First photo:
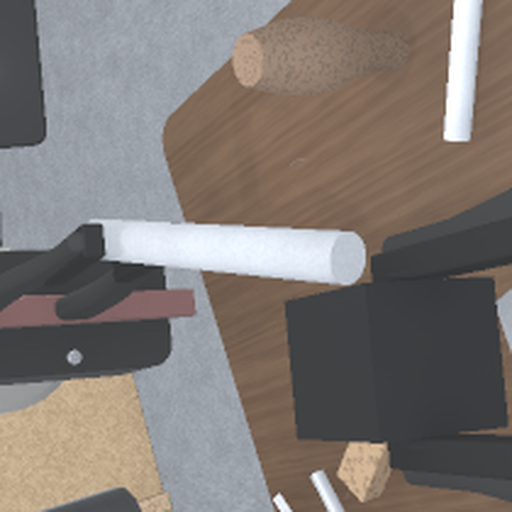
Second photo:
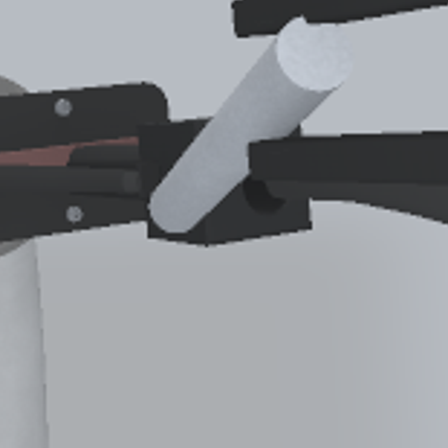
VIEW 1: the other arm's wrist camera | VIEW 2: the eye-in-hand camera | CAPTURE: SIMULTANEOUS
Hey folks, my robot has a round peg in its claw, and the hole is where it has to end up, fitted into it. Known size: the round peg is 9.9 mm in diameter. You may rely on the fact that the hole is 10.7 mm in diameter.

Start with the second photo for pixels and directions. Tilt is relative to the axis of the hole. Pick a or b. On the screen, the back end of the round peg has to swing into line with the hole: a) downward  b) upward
a
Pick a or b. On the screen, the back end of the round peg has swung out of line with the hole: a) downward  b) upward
b
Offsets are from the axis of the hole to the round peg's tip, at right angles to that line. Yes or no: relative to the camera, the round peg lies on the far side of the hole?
No
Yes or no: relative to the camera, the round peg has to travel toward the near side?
No
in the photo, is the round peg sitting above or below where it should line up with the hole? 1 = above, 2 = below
2
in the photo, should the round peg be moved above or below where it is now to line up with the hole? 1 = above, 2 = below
1
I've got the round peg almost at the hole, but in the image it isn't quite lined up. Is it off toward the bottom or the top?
bottom
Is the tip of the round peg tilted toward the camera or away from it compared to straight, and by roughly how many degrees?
Away from the camera, 15°
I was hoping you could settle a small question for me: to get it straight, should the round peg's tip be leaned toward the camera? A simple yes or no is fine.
Yes
